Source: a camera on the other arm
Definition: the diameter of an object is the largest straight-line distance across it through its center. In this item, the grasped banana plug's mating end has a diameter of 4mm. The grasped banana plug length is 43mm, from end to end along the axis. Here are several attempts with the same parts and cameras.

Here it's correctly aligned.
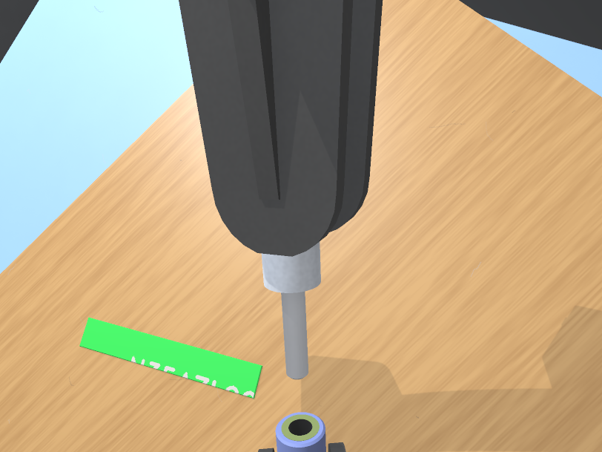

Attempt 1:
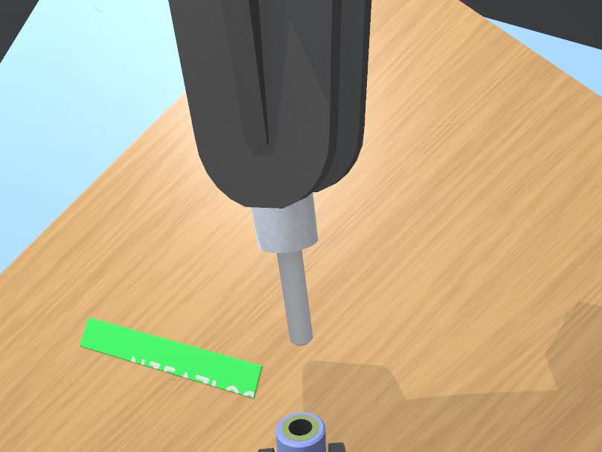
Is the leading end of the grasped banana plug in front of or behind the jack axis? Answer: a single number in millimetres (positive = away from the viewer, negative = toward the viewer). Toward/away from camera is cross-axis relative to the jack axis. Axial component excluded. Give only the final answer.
-0.8
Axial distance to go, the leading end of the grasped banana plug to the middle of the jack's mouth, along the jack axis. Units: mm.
18.8 mm

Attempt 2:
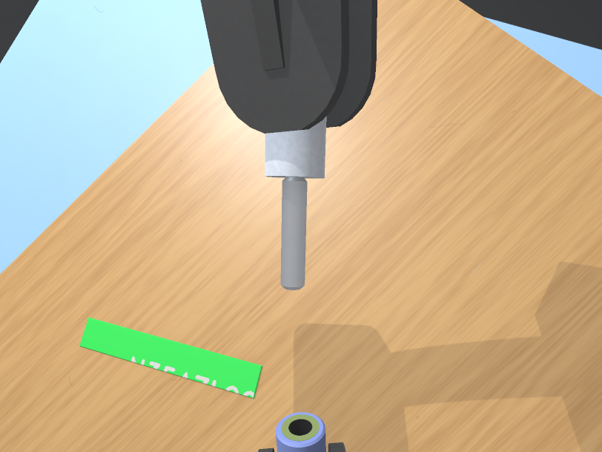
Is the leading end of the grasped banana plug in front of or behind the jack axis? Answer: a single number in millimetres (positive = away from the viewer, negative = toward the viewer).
0.0
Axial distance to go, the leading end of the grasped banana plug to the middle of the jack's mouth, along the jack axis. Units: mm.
28.4 mm

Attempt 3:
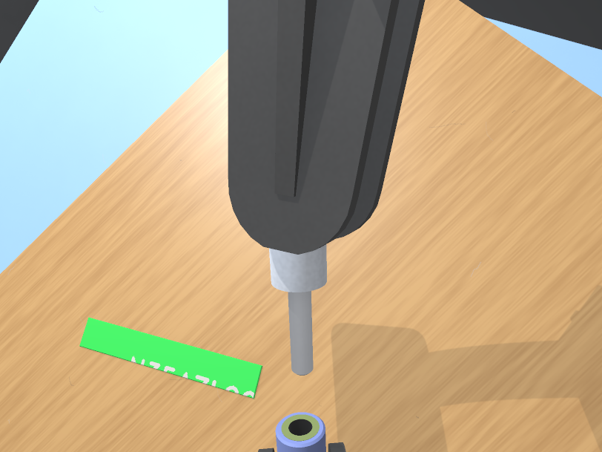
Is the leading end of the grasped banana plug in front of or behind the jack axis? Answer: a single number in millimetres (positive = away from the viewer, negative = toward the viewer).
2.0
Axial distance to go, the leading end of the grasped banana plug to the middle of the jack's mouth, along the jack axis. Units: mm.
10.9 mm

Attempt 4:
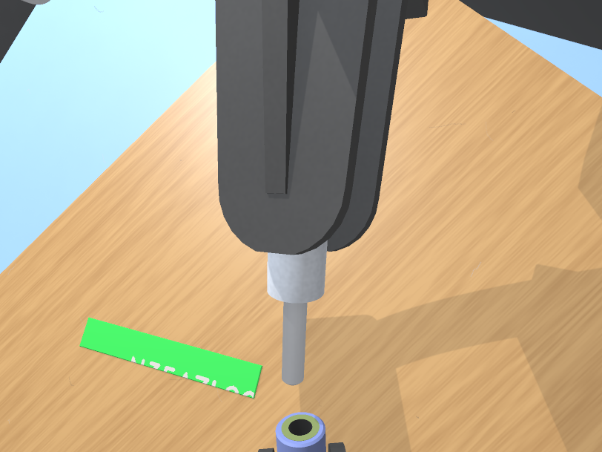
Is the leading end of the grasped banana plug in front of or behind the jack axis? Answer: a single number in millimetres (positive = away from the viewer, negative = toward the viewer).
0.5
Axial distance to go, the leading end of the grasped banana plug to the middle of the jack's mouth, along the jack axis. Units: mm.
10.1 mm
